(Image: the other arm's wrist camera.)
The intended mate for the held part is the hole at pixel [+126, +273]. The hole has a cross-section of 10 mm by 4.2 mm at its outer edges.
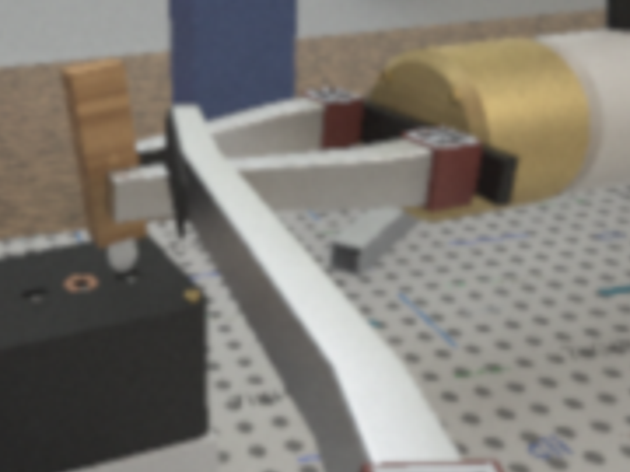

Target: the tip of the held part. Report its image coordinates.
(123, 269)
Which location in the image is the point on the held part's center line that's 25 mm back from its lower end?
(112, 200)
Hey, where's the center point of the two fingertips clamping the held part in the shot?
(99, 185)
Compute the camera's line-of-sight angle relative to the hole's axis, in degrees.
63
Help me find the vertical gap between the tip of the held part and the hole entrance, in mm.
11.4
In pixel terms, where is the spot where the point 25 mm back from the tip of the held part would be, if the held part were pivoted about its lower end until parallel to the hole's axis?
(119, 200)
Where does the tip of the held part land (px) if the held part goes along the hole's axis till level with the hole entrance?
(125, 299)
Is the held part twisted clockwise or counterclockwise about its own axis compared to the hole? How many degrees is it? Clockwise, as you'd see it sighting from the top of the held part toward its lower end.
Can't tell exactly from this view: probably between 39° clockwise and 18° counterclockwise. I'd look again from closer, or from another side.
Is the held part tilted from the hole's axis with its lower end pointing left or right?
right
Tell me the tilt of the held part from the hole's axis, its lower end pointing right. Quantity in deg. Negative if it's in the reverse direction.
5
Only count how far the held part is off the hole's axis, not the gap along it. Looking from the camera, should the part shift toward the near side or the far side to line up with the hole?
Far side
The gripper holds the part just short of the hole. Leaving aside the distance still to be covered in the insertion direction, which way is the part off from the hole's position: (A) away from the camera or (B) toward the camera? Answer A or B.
B
